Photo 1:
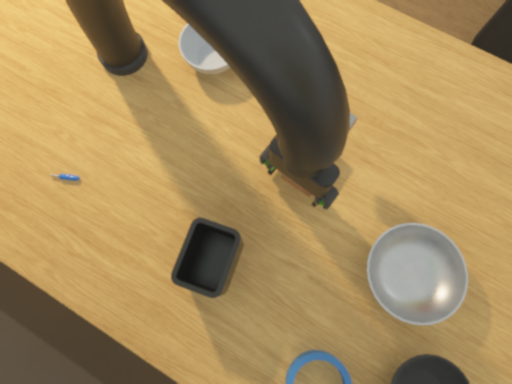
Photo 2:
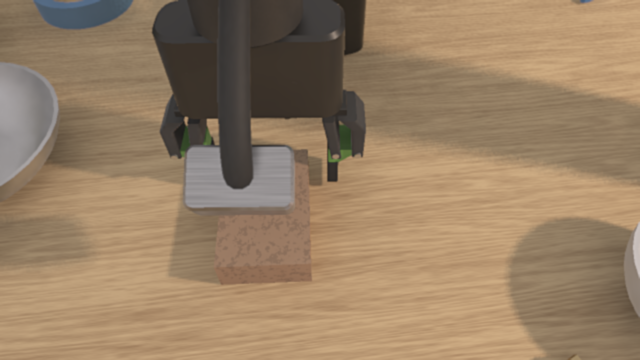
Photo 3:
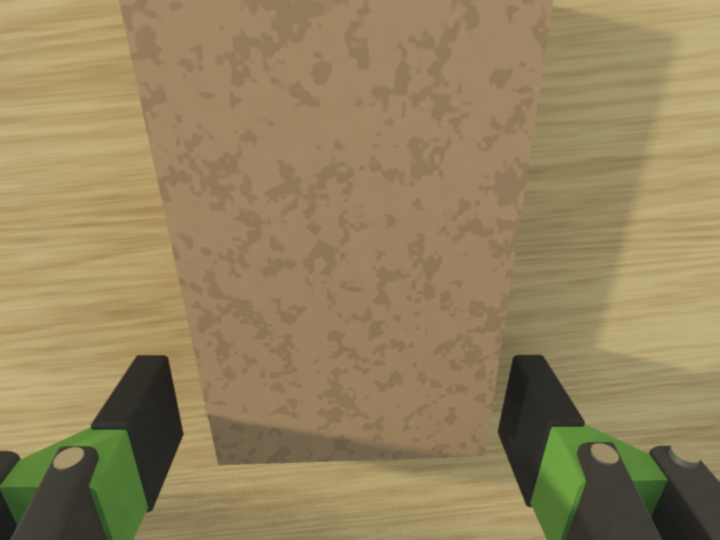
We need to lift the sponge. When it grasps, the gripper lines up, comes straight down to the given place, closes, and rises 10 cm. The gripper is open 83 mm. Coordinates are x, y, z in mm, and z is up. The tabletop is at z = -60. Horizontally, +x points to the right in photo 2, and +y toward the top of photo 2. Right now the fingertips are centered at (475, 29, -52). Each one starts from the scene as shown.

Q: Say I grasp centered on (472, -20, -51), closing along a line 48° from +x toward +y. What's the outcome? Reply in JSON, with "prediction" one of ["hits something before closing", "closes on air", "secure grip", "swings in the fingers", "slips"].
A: {"prediction": "hits something before closing"}

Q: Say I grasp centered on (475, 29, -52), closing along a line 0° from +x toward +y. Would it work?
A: Yes.

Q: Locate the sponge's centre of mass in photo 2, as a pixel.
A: (266, 213)

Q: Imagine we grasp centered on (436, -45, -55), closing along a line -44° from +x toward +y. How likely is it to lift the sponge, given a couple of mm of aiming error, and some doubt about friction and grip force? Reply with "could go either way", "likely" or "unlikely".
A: unlikely

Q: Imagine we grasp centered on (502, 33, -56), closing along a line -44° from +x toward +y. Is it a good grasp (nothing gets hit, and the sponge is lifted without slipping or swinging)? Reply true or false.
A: false

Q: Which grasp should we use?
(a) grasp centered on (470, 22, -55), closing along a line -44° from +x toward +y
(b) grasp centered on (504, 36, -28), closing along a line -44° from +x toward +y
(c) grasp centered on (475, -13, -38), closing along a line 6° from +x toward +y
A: (c)

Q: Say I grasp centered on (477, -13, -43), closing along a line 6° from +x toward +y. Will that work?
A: Yes

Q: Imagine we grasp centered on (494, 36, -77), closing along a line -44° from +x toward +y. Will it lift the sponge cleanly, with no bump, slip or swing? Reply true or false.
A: false

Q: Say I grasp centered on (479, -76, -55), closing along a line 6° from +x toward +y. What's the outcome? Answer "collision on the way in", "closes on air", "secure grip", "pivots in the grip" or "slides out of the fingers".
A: closes on air

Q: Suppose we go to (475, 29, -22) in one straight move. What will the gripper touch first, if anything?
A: Nothing

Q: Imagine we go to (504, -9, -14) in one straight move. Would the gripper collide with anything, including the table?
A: Yes
